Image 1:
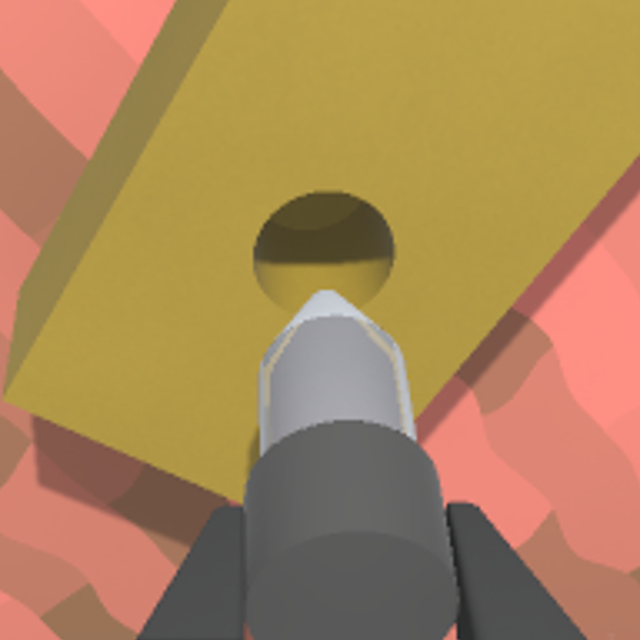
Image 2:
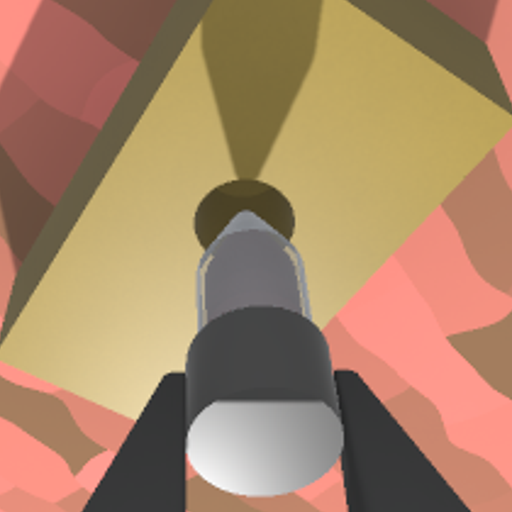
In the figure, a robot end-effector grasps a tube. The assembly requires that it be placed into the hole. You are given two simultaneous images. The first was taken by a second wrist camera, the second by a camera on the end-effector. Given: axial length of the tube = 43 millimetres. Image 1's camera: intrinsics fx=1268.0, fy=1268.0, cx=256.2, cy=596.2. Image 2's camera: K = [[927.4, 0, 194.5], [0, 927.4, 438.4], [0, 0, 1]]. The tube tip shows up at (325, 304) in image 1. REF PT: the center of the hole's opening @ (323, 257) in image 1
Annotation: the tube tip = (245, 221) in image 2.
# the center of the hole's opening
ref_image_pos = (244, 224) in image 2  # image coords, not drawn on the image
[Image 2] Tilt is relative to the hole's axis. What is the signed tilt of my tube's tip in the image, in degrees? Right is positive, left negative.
-2°

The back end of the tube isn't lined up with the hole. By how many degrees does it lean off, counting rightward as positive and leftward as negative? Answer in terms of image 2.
+2°

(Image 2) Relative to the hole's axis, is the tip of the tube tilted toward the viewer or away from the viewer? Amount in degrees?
1° away

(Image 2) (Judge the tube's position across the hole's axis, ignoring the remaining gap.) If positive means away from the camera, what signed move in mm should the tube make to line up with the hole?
+3.0 mm

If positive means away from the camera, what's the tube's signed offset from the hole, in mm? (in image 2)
-3.0 mm

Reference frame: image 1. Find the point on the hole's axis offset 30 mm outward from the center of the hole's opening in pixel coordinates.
(354, 437)

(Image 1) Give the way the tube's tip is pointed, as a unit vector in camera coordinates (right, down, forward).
[-0.01, -0.72, 0.70]

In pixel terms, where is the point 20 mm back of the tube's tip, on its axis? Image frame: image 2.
(253, 311)

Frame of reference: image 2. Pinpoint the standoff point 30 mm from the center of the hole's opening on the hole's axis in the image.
(245, 363)

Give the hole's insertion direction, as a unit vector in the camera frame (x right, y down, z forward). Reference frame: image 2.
[0.03, -0.73, 0.68]

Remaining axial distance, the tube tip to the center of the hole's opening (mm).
4.0 mm

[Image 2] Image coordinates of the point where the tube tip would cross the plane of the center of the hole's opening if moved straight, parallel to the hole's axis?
(245, 205)

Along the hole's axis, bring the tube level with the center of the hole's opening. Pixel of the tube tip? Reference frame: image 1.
(322, 283)

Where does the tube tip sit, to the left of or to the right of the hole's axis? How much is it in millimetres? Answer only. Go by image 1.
0.6 mm left
